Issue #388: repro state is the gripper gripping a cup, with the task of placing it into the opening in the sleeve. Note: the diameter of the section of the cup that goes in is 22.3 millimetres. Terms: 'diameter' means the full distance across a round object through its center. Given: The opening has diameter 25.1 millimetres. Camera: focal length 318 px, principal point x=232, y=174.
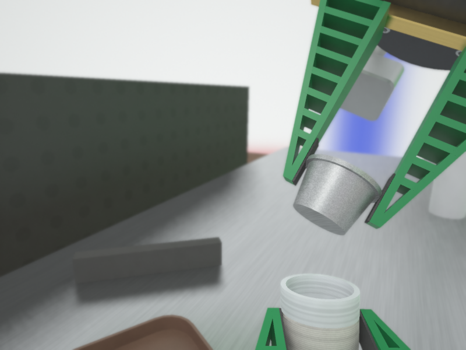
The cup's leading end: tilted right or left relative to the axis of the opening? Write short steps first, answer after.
Leading end at x=318, y=219
20 mm back along its center line: x=342, y=177
If it were straight, that would be at x=318, y=168
The difference has a component of 24.2 px right
At about 2.65 px/mm, that's 24.2 / 2.65 = 9.1 mm
Its rear end leans asin(9.1 / 20) = 27° that way, so its leading end points left
So: Left
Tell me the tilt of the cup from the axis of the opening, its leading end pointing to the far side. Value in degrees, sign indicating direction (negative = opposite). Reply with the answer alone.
-22
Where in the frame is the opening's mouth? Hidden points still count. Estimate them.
x=319, y=285
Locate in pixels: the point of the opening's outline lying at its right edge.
x=353, y=289
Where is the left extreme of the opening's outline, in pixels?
x=285, y=282
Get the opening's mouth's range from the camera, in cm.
13.2 cm
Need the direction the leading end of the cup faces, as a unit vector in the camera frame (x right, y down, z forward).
[-0.54, 0.82, -0.19]
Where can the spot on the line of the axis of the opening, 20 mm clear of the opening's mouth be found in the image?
x=319, y=233
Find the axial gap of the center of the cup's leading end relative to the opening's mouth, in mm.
24.9
